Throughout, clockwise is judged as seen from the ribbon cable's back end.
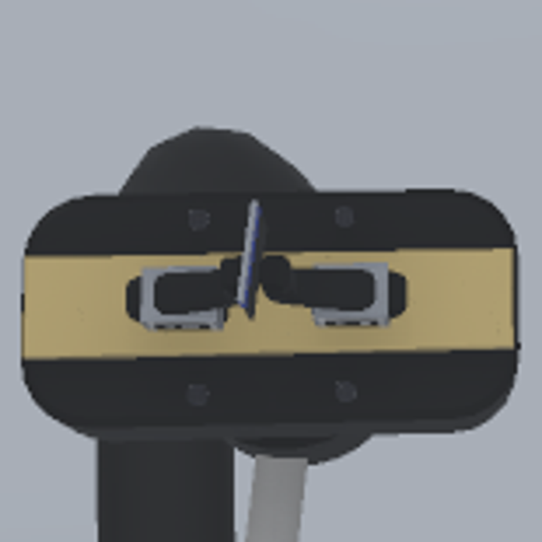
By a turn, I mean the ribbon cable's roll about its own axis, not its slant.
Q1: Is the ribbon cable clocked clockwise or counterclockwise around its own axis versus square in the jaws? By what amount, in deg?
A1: 8 degrees counterclockwise
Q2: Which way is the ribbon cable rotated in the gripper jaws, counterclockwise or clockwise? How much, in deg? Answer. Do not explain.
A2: 8 degrees counterclockwise
